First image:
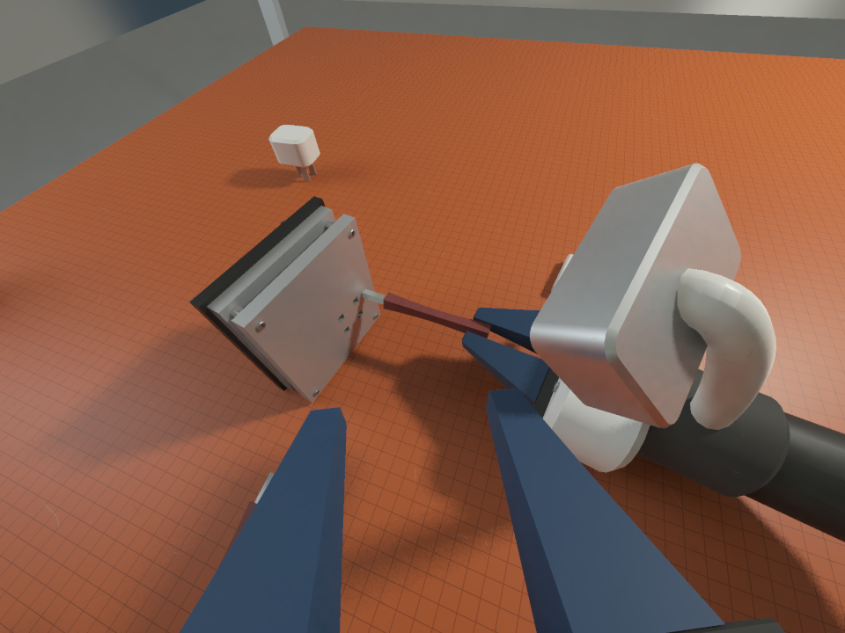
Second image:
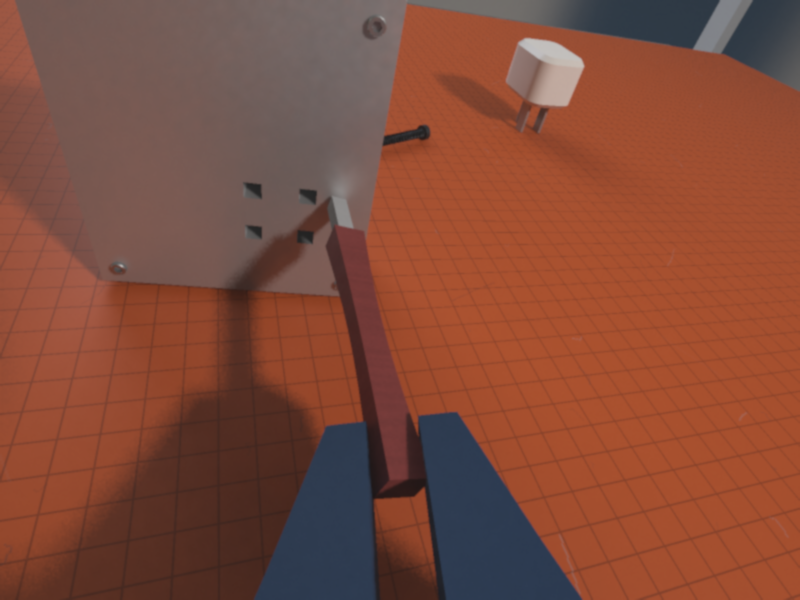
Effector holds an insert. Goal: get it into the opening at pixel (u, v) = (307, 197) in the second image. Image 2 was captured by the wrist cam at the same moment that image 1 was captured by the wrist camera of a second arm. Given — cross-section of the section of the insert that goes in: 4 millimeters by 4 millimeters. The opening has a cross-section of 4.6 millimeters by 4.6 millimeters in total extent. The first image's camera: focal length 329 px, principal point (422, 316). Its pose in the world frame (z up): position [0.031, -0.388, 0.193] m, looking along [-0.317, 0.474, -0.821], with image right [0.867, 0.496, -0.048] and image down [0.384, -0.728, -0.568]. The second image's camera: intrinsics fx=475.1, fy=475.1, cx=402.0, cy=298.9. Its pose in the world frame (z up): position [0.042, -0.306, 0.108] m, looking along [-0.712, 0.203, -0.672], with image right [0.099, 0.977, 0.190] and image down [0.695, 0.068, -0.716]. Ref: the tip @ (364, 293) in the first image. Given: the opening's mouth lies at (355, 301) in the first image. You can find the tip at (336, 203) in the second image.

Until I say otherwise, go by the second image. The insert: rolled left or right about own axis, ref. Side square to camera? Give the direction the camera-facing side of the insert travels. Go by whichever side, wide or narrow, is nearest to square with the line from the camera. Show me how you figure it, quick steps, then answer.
Across its tip, its midline runs from (329, 201) to (343, 205)
Square to the camera, that would run from (329, 204) to (343, 201)
So it's rolled about 30° right
=> Right
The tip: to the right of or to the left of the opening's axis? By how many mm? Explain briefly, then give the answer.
Tip at (336, 203), opening at (307, 197)
Gap along the axis ≈ 0.4 mm
Pushed straight in, it lands at (336, 202)
Its miss has a component of 28.9 px right
Scale that way ≈ 3.79 px/mm
Offset = 28.9 / 3.79 = 7.6 mm
=> 7.6 mm right
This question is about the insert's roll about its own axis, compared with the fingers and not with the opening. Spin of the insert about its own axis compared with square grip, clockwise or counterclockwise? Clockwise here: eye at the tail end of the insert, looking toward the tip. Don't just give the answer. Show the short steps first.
Across its tip, its midline runs from (329, 201) to (343, 205)
Square in the fingers, that would run from (329, 204) to (343, 202)
So it's rolled about 27° clockwise
=> Clockwise
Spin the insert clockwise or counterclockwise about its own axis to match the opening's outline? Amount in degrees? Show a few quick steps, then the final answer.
Across its tip, its midline runs from (329, 201) to (343, 205)
Matched to the opening, that would run from (329, 203) to (343, 203)
So it's rolled about 14° clockwise
=> 14° counterclockwise
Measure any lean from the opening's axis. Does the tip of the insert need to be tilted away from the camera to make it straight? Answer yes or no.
yes
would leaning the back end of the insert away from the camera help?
no
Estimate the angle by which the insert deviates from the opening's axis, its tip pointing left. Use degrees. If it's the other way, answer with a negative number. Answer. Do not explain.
8
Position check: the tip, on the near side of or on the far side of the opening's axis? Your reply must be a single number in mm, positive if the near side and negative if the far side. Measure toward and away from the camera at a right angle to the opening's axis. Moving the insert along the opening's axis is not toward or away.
-1.1
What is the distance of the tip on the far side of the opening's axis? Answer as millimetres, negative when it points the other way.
1.1
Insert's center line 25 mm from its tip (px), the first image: (401, 305)
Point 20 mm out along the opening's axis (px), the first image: (383, 313)
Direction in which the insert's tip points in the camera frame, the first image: [-0.93, -0.30, 0.22]
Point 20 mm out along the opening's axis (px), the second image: (304, 242)
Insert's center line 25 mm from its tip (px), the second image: (351, 265)
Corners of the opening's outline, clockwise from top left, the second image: (299, 188), (317, 190), (316, 205), (298, 203)
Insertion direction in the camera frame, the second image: [-0.10, -0.69, 0.71]
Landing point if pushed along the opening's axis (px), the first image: (363, 293)
